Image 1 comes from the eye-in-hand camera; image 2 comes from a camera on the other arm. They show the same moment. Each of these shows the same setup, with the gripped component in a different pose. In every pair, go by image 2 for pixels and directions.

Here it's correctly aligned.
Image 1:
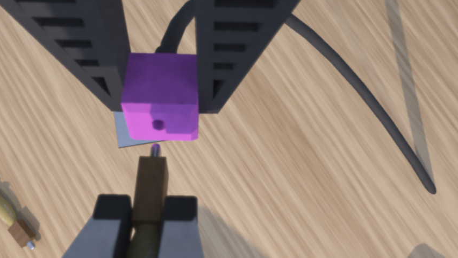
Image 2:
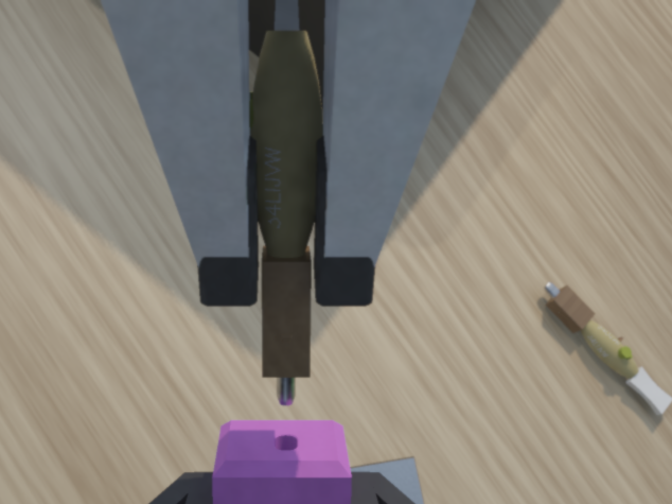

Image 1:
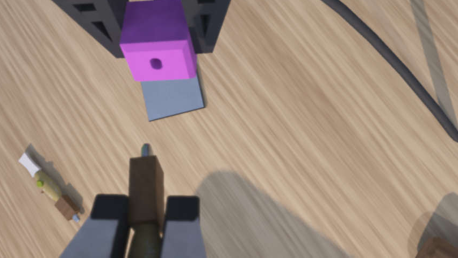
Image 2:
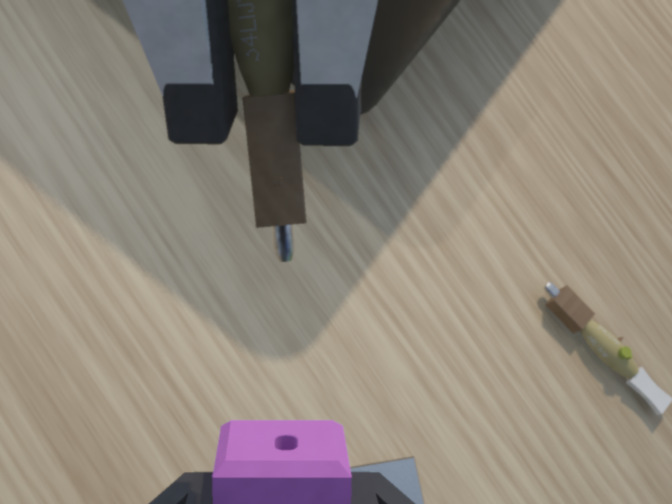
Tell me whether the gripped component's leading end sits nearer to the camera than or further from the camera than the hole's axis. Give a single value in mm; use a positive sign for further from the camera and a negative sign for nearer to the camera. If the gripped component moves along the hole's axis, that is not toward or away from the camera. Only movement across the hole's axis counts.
0
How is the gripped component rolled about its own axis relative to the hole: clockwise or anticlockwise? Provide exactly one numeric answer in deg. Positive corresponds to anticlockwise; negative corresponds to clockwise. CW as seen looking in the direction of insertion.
-0.3
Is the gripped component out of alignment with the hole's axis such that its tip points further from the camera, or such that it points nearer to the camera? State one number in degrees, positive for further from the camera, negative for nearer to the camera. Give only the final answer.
0.0
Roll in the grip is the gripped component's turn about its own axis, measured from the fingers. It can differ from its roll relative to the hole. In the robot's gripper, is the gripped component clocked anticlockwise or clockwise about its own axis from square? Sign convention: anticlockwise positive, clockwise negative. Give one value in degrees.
+6.7
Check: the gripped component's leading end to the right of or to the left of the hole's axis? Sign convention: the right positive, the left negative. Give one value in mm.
0
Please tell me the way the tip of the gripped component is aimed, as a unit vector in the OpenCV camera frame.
[0.09, 0.95, 0.30]

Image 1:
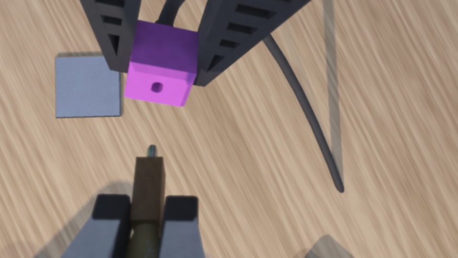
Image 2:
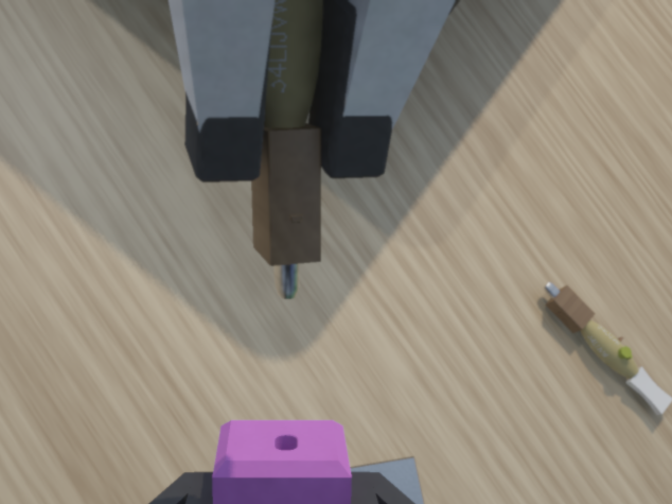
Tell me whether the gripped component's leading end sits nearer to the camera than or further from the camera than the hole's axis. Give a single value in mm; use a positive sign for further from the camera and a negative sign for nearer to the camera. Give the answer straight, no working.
-5
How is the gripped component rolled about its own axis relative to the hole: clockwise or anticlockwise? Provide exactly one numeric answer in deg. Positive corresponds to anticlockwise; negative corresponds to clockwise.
+14.5
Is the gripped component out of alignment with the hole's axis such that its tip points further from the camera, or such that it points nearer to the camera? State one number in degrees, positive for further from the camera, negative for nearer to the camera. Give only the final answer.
+2.0
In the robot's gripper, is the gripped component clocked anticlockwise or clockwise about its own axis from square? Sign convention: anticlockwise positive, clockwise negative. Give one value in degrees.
0.0
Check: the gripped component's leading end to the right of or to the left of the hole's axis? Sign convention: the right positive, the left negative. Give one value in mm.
0
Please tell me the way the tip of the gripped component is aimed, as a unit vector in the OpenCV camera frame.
[0.02, 0.94, 0.33]
